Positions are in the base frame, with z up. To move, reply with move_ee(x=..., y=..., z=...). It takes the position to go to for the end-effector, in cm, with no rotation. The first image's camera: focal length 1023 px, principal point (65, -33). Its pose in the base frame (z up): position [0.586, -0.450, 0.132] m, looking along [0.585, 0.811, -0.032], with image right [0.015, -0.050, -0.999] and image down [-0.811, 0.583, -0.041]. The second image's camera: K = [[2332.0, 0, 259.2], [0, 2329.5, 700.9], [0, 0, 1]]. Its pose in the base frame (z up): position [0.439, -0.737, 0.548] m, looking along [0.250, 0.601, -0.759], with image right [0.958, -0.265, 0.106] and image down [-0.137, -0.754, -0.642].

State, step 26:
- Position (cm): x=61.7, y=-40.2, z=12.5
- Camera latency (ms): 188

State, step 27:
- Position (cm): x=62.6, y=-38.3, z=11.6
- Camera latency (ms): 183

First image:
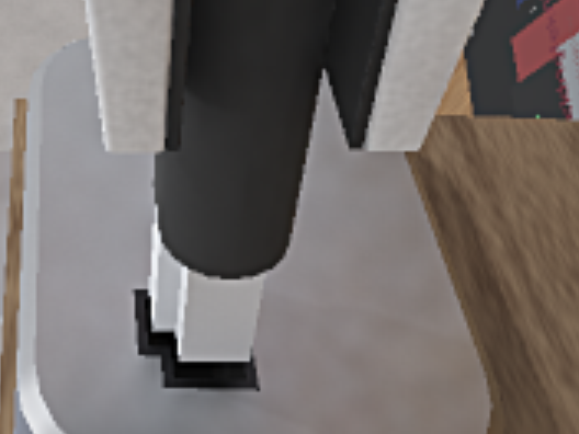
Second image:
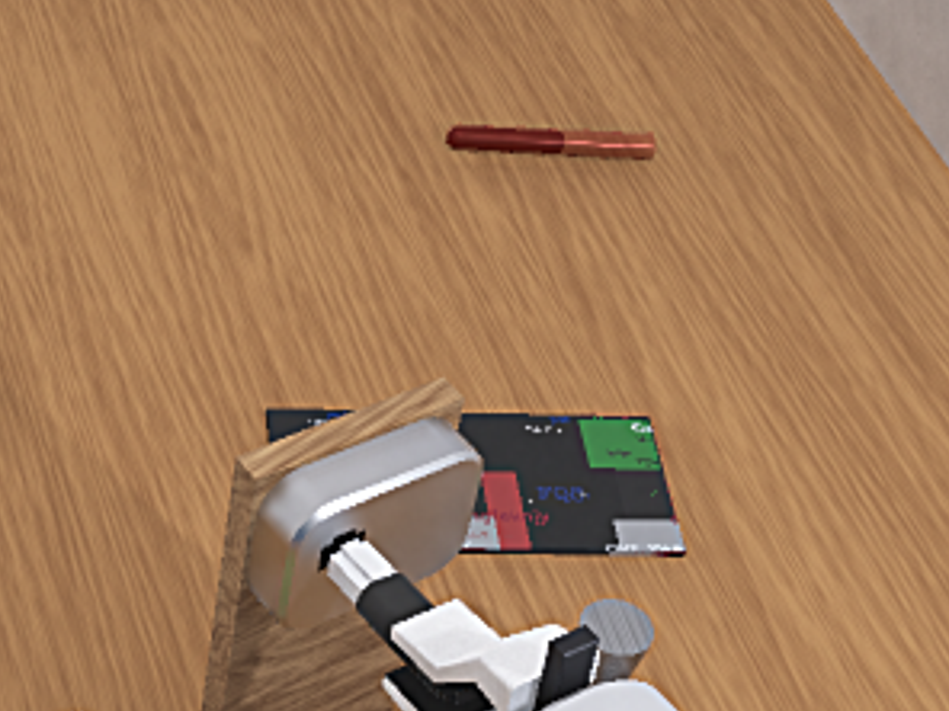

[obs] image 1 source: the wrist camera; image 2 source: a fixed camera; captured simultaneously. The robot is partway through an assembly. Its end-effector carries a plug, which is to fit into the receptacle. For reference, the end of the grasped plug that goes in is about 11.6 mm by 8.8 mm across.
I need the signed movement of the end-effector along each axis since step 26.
x=0.9, y=1.9, z=-0.9
